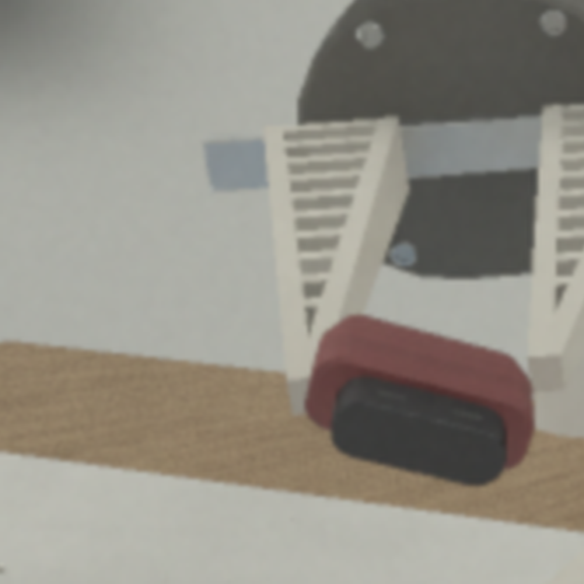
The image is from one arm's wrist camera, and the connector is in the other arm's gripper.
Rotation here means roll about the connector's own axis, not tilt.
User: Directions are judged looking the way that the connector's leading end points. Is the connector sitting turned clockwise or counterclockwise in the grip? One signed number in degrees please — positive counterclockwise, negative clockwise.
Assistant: 24
